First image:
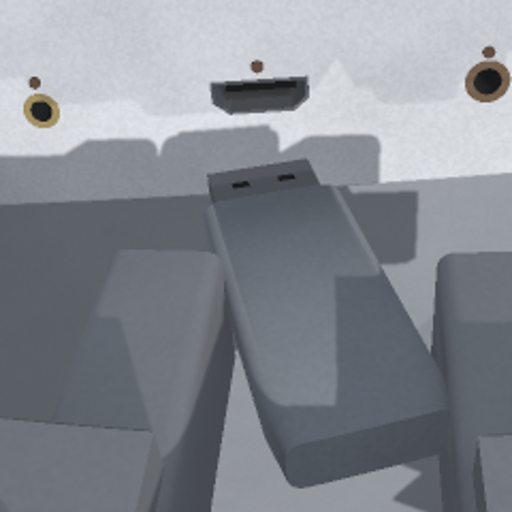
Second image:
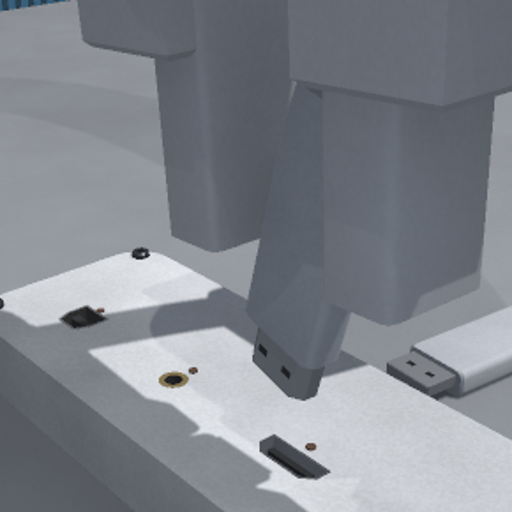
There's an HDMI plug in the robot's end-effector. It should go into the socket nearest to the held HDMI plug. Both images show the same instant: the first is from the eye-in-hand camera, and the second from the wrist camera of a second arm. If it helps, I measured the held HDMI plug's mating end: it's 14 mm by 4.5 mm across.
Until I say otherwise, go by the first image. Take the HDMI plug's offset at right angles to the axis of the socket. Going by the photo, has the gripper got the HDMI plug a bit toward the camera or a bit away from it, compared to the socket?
A bit away from the camera, 3 mm.
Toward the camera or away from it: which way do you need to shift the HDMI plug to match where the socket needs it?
Toward
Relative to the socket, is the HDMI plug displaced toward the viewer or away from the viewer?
Away from the viewer
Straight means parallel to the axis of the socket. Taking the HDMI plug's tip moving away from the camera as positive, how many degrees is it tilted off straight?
2.8°
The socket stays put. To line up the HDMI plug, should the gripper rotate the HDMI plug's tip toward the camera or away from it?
Rotate the tip 2.8° toward the camera.
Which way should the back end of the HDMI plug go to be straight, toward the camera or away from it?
Away from the camera, by 2.8°.
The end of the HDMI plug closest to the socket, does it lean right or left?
It leans left.
